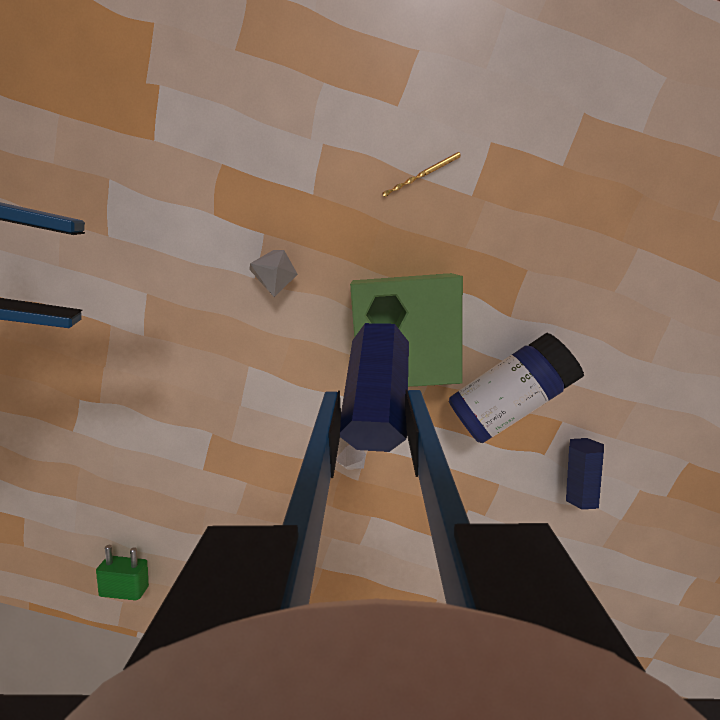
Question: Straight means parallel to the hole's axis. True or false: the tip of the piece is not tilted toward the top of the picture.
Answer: False
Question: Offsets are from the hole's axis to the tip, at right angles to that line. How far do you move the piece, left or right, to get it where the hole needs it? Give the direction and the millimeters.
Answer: 5.1 mm right
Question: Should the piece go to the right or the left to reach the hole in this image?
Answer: The right
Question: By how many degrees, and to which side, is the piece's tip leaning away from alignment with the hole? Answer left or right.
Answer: 4.7 degrees, right
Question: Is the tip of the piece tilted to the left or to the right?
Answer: The tip is tilted to the right.
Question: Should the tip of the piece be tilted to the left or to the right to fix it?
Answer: The tip should be tilted to the left.
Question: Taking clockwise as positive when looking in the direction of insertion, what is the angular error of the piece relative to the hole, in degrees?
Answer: 2.4°
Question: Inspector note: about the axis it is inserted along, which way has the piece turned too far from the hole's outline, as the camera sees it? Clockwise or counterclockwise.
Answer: clockwise
